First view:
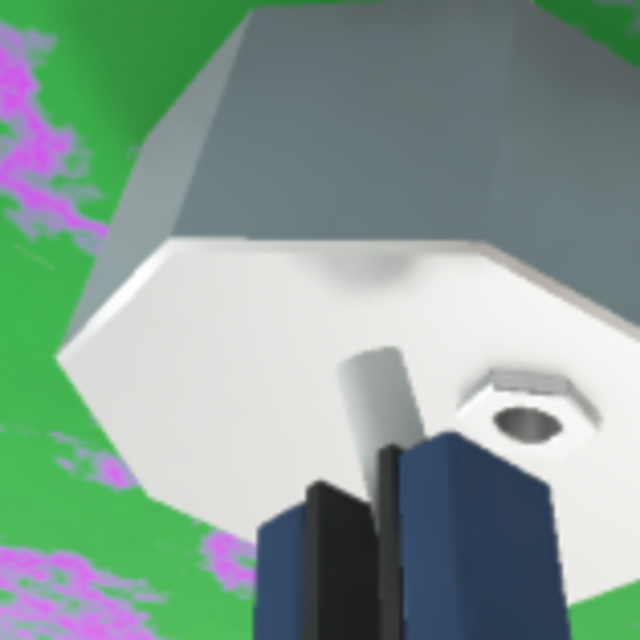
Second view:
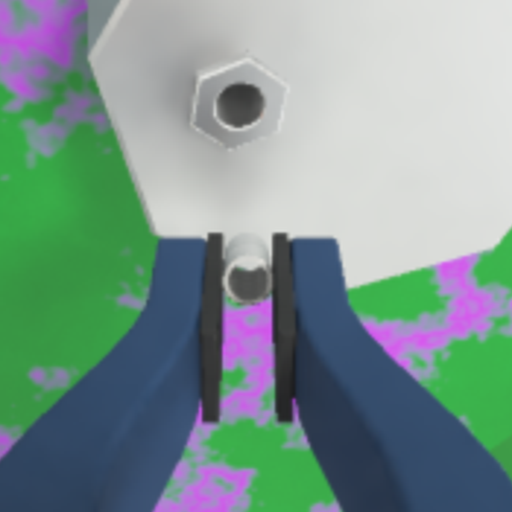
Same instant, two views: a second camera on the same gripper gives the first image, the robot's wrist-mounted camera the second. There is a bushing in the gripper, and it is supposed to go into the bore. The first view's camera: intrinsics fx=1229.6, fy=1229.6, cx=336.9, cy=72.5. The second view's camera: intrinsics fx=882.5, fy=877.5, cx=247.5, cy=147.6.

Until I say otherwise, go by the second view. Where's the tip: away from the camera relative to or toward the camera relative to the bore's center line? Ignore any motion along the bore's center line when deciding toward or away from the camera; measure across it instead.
away
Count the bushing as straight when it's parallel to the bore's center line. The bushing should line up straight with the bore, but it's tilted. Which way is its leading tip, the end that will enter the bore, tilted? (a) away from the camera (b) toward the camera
a
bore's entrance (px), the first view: (527, 426)
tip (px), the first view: (368, 360)
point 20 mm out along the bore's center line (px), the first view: (511, 596)
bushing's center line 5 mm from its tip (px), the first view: (381, 406)
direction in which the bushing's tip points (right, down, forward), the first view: [-0.25, -0.83, 0.50]
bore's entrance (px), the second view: (239, 106)
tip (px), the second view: (247, 253)
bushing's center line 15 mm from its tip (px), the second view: (247, 271)
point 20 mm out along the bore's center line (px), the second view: (261, 173)
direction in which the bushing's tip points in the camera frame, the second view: [-0.01, -0.05, 1.00]
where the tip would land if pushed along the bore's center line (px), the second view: (241, 234)
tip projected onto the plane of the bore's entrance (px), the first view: (377, 316)
